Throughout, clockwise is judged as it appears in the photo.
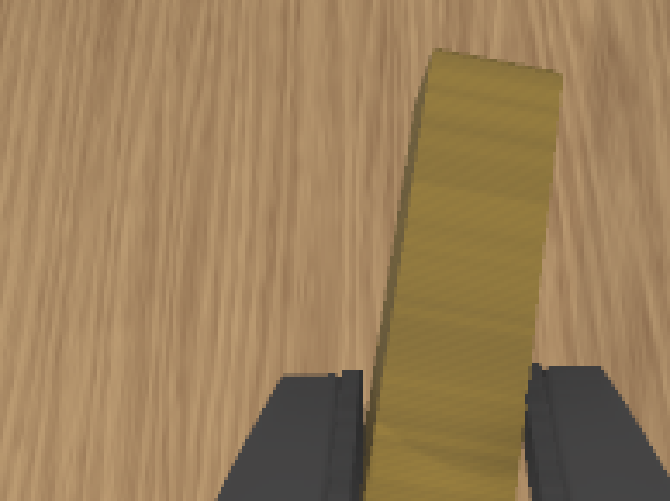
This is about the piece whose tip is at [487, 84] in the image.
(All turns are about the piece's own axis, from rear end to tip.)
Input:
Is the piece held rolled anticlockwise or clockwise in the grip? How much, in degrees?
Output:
Clockwise, 8.9°
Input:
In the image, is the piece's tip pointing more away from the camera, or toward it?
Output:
Away
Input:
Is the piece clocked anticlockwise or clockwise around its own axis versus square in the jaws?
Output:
Clockwise
